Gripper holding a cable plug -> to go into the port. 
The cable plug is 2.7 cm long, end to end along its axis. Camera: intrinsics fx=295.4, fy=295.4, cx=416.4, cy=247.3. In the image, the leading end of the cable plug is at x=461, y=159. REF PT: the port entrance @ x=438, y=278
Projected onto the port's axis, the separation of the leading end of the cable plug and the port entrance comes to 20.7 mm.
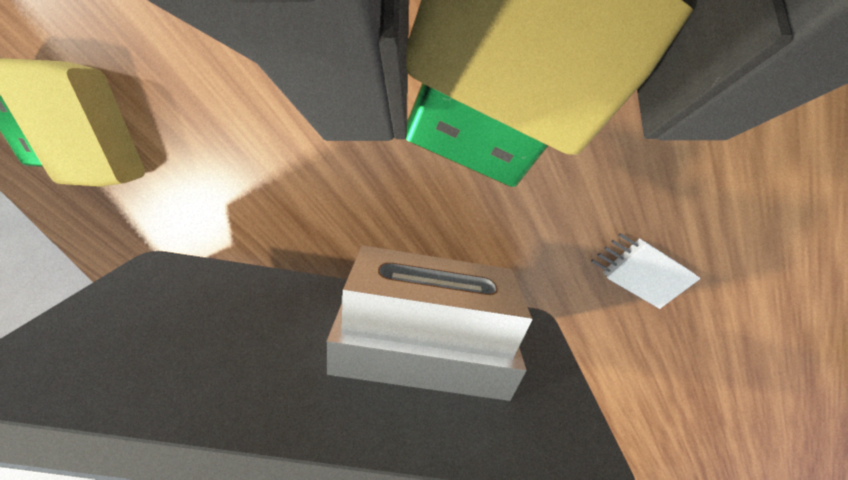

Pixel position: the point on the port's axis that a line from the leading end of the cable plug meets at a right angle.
x=464, y=168
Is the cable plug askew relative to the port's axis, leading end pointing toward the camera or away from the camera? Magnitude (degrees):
away, 13°
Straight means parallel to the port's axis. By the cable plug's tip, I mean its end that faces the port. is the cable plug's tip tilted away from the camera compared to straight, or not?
yes
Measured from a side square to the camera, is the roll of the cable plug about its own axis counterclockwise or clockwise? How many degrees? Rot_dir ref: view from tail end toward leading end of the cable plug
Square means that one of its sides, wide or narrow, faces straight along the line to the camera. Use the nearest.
counterclockwise, 14°
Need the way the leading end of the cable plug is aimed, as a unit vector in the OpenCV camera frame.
[-0.38, 0.63, 0.68]
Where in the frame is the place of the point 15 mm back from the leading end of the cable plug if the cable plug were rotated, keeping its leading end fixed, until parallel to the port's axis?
x=486, y=51
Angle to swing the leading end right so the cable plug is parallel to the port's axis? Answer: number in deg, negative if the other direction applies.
+17
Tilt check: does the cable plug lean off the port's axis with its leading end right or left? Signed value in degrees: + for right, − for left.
-17
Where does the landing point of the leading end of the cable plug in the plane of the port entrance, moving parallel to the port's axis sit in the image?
x=437, y=263
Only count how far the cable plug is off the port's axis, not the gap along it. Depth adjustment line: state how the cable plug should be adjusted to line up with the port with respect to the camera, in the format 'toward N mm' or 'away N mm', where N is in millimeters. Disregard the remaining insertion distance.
toward 5 mm
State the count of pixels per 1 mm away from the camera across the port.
3.1
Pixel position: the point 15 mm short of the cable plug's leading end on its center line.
x=517, y=63
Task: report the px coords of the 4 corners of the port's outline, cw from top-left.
x=382, y=262, x=492, y=279, x=497, y=295, x=378, y=277
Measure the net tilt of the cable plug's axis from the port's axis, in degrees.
21°
